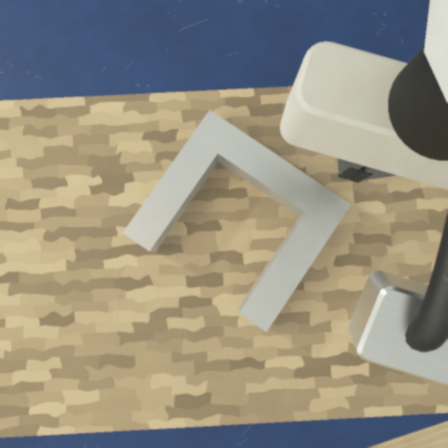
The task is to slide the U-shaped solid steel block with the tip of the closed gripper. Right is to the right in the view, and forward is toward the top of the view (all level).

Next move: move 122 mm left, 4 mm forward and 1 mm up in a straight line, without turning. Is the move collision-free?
Yes.
